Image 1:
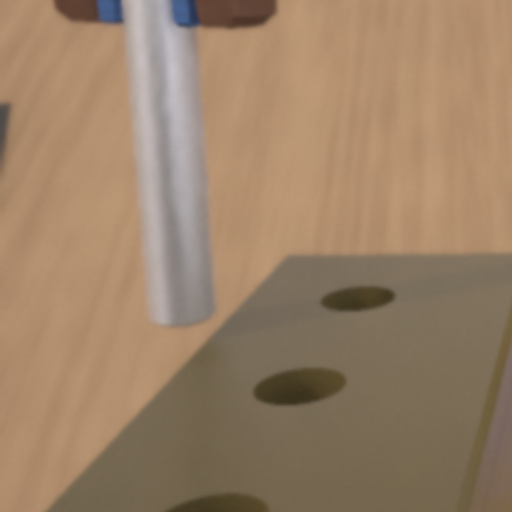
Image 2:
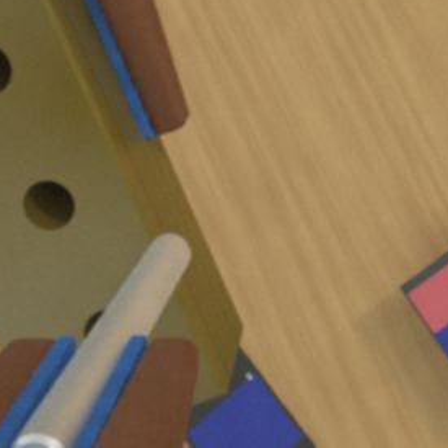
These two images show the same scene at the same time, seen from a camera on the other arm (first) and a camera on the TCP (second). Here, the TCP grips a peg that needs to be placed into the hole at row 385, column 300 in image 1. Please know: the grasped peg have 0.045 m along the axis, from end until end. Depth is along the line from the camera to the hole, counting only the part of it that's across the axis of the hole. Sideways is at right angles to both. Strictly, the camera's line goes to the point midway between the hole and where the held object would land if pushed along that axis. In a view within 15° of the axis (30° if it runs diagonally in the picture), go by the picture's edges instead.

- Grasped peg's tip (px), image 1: (183, 317)
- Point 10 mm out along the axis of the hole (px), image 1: (290, 267)
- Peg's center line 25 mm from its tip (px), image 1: (161, 39)
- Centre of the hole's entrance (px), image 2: (48, 205)
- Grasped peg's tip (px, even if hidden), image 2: (171, 251)
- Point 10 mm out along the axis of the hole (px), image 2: (20, 233)
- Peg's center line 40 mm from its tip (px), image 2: (58, 431)
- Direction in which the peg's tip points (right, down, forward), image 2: [0.04, -0.18, 0.98]
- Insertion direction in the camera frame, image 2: [0.01, -0.18, 0.98]
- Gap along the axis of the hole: 1.5 mm
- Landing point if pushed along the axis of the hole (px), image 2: (173, 247)
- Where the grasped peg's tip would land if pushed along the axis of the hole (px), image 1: (184, 333)

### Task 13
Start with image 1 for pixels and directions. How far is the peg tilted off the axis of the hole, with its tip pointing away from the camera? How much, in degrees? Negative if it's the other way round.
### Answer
2

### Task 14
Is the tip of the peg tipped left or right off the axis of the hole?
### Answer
Left

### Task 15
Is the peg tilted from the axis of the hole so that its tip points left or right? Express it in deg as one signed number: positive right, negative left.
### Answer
-2

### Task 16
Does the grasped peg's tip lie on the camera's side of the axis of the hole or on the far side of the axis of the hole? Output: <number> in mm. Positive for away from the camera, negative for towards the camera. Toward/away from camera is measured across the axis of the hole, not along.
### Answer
15.6

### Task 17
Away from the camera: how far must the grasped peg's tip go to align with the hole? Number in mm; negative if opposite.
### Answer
-15.6
